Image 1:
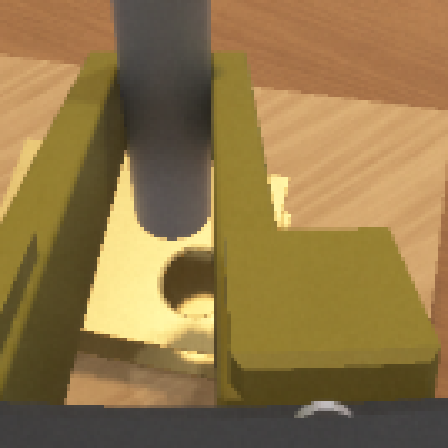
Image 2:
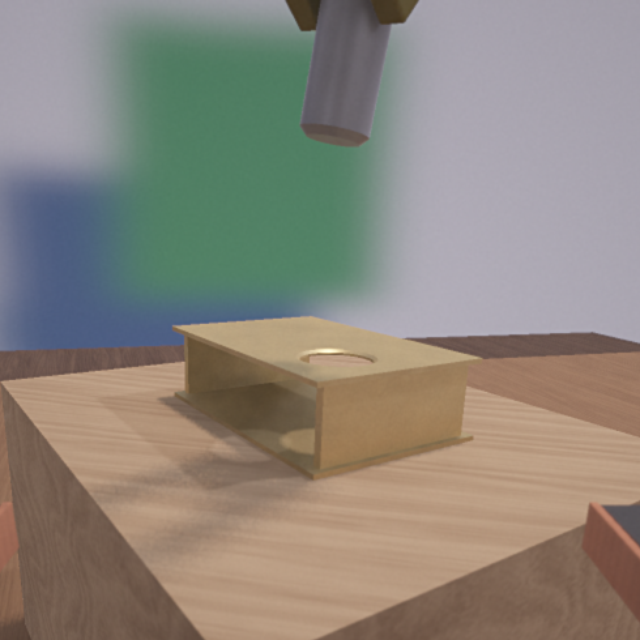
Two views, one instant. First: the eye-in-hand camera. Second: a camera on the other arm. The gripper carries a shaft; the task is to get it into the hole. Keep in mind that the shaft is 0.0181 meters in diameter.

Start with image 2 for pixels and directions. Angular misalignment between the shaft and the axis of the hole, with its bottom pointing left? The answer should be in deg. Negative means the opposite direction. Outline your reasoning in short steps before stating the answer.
Bottom at [332, 140]
30 mm back along its center line: [356, 10]
If it were straight, that would be at [338, 8]
The difference has a component of 18.5 px right
At about 4.12 px/mm, that's 18.5 / 4.12 = 4.5 mm
Its top leans asin(4.5 / 30) = 9° that way, so its bottom points left
Answer: 9
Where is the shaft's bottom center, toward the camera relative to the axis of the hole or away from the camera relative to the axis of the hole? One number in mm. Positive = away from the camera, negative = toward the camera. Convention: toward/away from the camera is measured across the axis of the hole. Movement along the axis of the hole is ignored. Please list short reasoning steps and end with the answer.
Image 2: bottom at [332, 140], hole at [336, 357]
Image 1: bottom at [173, 212], hole at [197, 281]
Let g be the gap along the axis, d the offset away from image 2's camera, and s the offset to the right in image 2
s ≈ -3.7 mm
In image 2 it looks 55.2 mm out along the axis: 0.98 g + 0.21 d = 55.2
In image 1 it looks 17.2 mm out along the axis: 0.41 g + 0.83 d + 0.38 s = 17.2
Solving: g = 57.6 mm, d = -6.0 mm
Answer: -6.0
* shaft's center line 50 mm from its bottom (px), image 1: [164, 66]
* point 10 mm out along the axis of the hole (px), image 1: [193, 267]
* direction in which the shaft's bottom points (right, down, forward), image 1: [-0.01, 0.69, 0.73]
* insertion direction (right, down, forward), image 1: [0.09, 0.60, 0.80]
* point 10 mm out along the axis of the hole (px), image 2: [338, 323]
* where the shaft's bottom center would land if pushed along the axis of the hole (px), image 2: [323, 361]
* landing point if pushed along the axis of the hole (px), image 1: [200, 303]
